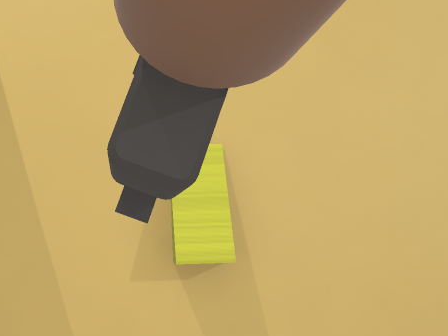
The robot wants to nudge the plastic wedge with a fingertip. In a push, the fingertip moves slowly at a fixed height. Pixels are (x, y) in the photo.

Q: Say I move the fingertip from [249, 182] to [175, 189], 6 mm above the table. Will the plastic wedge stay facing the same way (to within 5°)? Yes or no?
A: No
